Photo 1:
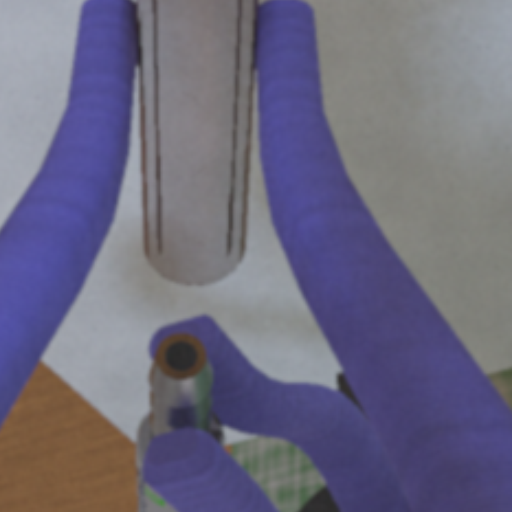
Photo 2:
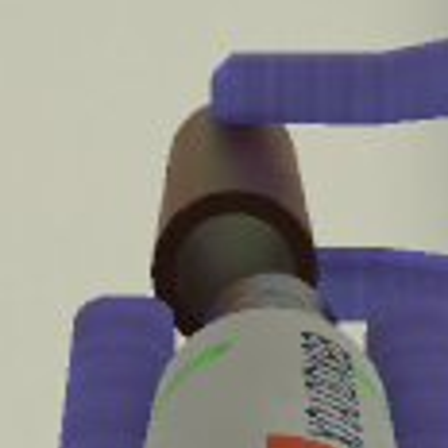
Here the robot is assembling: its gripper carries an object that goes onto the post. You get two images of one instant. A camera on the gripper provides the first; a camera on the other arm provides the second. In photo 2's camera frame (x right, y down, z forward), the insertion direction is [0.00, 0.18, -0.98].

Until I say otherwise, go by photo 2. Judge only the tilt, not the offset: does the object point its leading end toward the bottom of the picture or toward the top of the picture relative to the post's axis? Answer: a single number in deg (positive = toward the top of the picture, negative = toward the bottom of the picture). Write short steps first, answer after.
Leading end at [234, 272]
50 mm back along its center line: [232, 169]
If it were straight, that would be at [242, 171]
The difference has a component of 2.3 px toward the top of the picture
At about 8.73 px/mm, that's 2.3 / 8.73 = 0.3 mm
Its tail end leans asin(0.3 / 50) = 0° that way
Answer: 0
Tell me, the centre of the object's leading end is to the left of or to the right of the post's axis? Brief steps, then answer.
Leading end at [234, 272], post at [270, 322]
Gap along the axis ≈ 23.7 mm
Pushed straight on, it lands at [229, 344]
Its miss has a component of 41.1 px to the left
Scale that way ≈ 13.24 px/mm
Offset = 41.1 / 13.24 = 3.1 mm
Answer: left
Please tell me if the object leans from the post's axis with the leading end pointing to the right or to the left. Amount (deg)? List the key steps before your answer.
Leading end at [234, 272]
50 mm back along its center line: [232, 169]
If it were straight, that would be at [242, 171]
The difference has a component of 10.1 px to the left
At about 8.87 px/mm, that's 10.1 / 8.87 = 1.1 mm
Its tail end leans asin(1.1 / 50) = 1° that way, so its leading end points to the right
Answer: 1 deg right
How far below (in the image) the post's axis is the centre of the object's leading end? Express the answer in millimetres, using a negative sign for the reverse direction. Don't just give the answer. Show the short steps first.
Leading end at [234, 272], post at [270, 322]
Gap along the axis ≈ 23.7 mm
Pushed straight on, it lands at [229, 344]
Its miss has a component of 22.7 px toward the bottom of the picture
Scale that way ≈ 12.83 px/mm
Offset = 22.7 / 12.83 = 1.8 mm
Answer: 1.8
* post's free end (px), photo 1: [181, 356]
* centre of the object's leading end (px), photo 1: [194, 243]
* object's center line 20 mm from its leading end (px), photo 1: [195, 146]
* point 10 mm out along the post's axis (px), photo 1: [181, 318]
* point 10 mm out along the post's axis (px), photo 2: [270, 290]
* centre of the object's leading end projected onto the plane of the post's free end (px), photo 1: [192, 337]
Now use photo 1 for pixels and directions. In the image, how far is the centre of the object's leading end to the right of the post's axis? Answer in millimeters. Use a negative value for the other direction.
1.8
